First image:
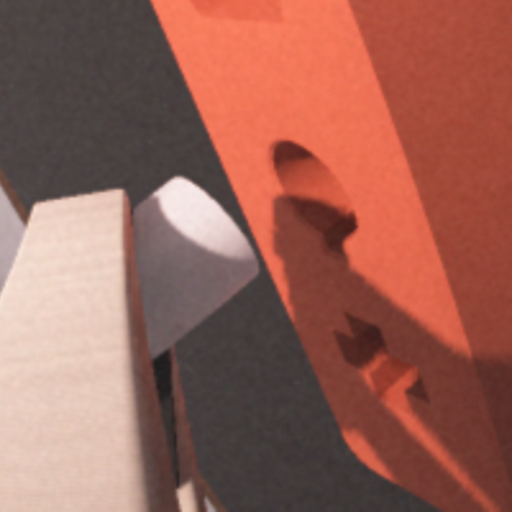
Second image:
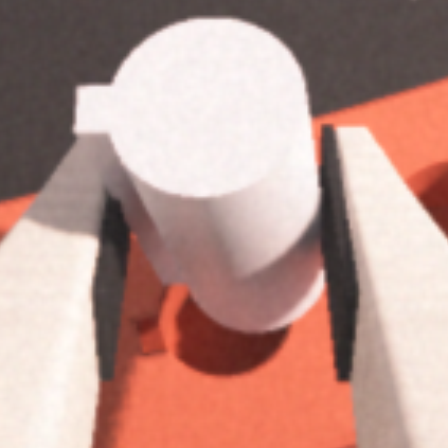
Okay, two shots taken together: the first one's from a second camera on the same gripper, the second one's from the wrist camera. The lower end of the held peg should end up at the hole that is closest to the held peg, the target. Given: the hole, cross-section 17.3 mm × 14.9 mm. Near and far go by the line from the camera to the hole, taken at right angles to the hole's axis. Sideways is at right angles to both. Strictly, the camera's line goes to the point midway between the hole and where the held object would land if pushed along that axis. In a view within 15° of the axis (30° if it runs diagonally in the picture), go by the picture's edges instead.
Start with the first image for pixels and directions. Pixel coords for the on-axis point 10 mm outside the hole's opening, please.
(246, 240)
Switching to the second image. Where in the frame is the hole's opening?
(222, 312)
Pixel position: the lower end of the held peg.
(256, 264)
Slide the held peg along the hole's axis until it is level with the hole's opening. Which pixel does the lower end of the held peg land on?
(255, 302)
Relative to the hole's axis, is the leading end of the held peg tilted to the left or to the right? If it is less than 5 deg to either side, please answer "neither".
Right
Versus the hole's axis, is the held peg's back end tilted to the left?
Yes
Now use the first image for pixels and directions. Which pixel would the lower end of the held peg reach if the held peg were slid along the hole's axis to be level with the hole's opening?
(299, 167)
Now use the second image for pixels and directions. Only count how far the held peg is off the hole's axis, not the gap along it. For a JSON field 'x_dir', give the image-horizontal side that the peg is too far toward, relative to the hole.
right
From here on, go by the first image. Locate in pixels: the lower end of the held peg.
(214, 227)
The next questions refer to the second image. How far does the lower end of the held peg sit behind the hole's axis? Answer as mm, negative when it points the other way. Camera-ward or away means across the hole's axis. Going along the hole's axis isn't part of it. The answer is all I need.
1
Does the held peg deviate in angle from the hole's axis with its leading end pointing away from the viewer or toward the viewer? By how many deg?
Away, 1 deg
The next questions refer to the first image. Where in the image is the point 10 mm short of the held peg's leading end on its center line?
(145, 282)
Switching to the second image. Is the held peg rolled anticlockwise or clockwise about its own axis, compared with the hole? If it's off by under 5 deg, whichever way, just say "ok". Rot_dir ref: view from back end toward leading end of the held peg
Clockwise
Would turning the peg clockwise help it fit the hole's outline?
No.
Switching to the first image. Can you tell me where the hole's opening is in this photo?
(310, 194)
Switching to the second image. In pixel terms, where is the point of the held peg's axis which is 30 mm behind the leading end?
(218, 143)
